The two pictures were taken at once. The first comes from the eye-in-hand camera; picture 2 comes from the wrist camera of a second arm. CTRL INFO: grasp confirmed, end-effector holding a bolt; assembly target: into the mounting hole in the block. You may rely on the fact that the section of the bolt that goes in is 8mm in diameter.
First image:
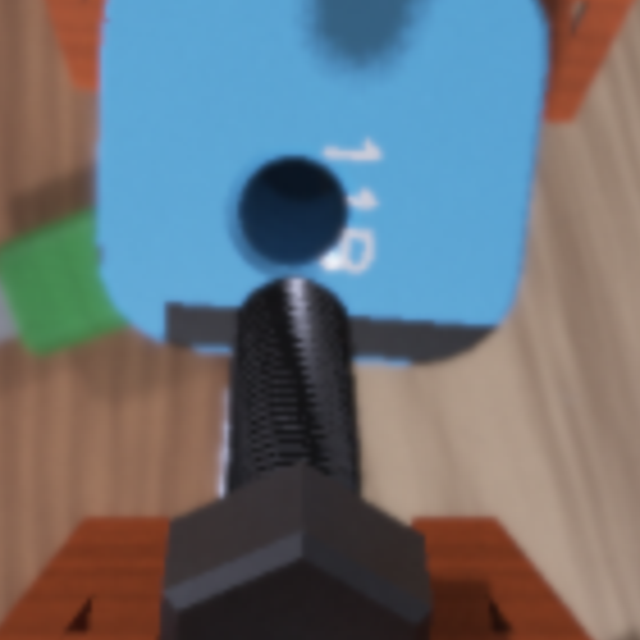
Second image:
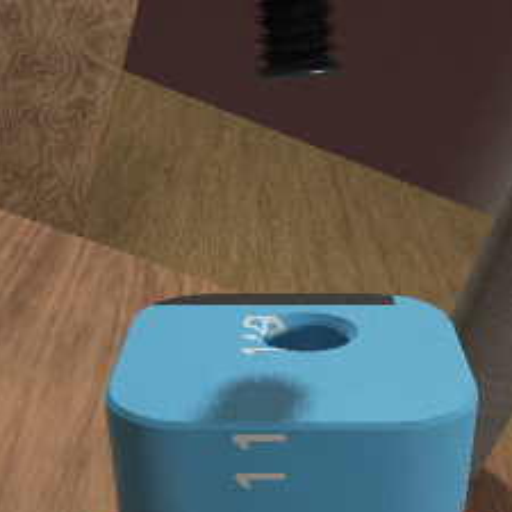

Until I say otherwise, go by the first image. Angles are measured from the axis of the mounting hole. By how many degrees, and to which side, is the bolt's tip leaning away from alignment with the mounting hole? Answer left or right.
2 degrees, left
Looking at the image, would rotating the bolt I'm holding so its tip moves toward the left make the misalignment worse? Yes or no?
Yes
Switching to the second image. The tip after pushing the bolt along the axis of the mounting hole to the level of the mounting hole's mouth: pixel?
[297, 321]
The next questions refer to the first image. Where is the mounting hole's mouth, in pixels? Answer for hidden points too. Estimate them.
[293, 214]
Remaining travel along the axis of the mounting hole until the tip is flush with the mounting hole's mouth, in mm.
22.3 mm
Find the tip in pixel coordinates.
[291, 331]
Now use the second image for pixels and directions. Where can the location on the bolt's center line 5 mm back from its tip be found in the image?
[295, 9]
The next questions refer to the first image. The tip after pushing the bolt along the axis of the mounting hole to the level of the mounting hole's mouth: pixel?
[302, 248]
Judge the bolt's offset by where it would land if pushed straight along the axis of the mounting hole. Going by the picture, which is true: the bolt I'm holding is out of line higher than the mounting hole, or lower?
lower
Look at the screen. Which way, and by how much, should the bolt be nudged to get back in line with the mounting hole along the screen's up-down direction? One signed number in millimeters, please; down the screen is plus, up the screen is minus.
-2.6 mm
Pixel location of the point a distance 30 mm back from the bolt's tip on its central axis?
[292, 549]
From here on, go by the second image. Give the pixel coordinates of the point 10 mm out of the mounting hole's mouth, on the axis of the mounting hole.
[306, 227]
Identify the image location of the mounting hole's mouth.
[305, 330]
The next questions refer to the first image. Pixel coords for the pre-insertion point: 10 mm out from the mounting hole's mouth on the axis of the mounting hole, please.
[288, 246]
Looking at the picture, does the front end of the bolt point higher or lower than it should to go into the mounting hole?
higher
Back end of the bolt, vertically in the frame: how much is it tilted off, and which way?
6°, down
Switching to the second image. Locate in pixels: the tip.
[297, 75]
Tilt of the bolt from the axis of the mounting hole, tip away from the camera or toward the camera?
Toward
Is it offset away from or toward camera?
Away
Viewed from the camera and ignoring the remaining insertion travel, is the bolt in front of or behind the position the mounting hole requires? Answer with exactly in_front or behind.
behind
